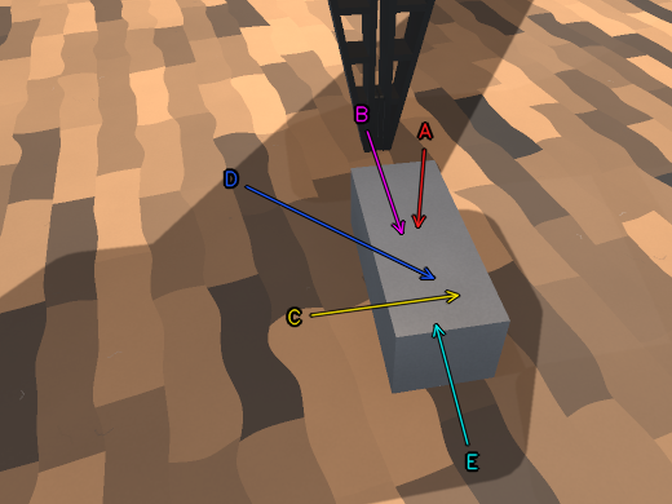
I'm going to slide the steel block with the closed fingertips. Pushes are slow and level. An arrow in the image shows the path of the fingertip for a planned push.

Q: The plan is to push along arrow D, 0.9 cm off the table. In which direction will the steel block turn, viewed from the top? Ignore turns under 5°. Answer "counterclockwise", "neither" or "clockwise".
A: clockwise
